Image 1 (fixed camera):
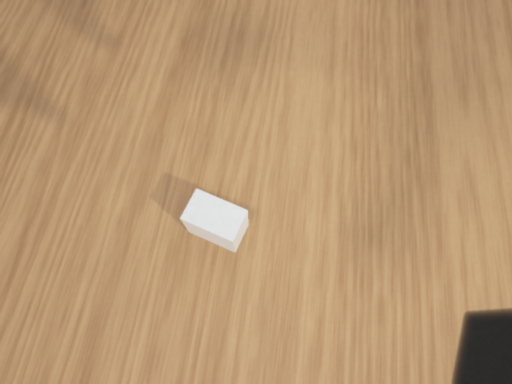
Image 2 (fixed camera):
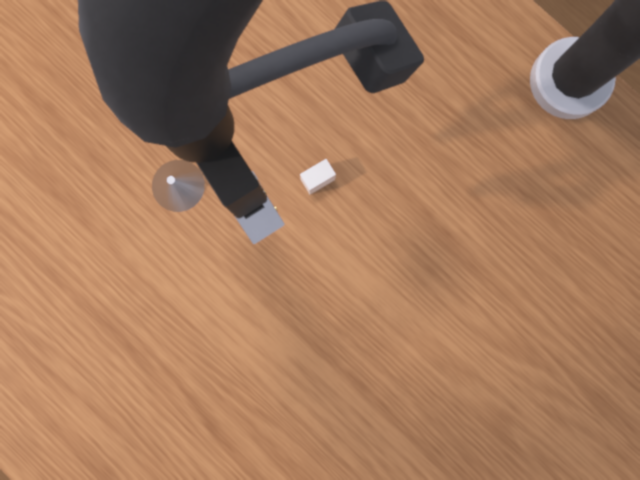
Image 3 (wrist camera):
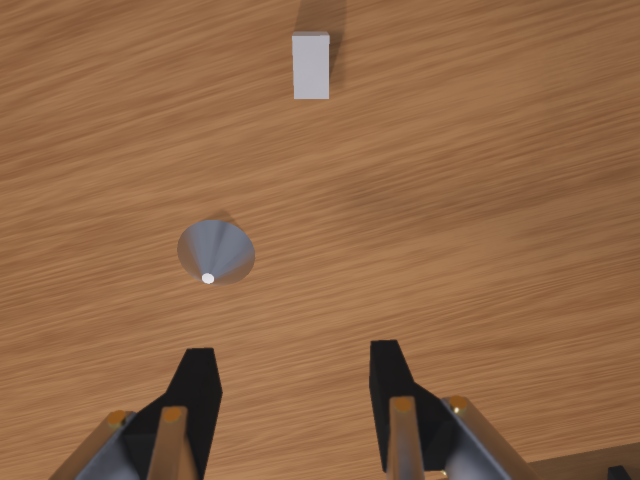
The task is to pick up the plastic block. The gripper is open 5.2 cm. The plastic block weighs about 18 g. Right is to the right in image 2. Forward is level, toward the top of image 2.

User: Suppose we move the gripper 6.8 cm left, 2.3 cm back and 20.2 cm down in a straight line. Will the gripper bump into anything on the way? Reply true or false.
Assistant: true
